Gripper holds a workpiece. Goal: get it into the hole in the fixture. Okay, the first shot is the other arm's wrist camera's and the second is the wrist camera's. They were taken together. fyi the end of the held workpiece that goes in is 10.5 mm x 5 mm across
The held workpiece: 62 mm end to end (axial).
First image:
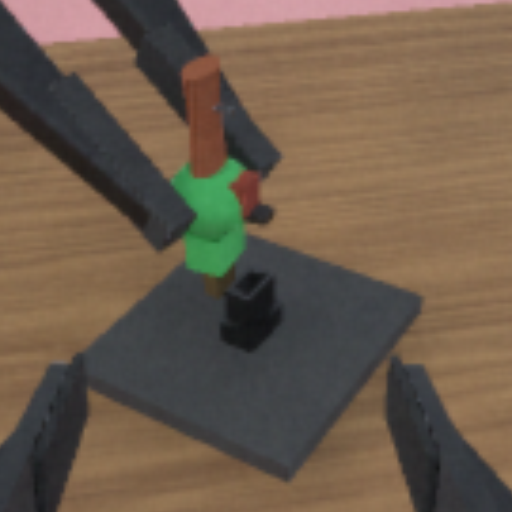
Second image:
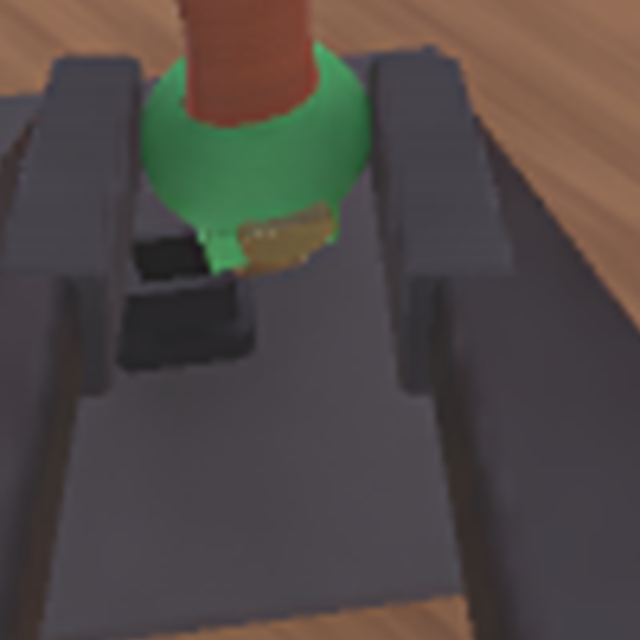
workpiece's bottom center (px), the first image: (219, 287)
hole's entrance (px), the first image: (249, 281)
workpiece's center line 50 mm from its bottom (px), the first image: (205, 115)
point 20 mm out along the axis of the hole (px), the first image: (246, 222)
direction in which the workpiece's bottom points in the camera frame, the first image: [0.03, 0.72, 0.69]
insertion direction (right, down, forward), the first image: [0.02, 0.70, 0.72]
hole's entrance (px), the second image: (174, 257)
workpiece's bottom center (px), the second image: (265, 253)
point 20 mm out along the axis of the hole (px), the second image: (164, 173)
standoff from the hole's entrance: 3.9 mm
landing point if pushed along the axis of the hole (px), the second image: (266, 269)
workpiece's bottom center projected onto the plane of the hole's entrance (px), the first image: (219, 298)
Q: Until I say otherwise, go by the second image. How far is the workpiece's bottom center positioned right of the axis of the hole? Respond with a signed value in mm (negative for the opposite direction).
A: +10.6
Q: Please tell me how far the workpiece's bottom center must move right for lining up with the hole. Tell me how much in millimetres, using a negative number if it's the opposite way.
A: -10.6
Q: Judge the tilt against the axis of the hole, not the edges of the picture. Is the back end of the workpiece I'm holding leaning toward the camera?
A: Yes.
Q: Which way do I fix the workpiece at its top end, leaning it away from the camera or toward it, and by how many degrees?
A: Away from the camera, 2°
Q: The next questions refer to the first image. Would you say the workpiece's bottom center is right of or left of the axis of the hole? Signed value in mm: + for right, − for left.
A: -8.5
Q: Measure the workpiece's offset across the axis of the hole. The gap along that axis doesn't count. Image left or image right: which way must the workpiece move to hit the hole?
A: Image right
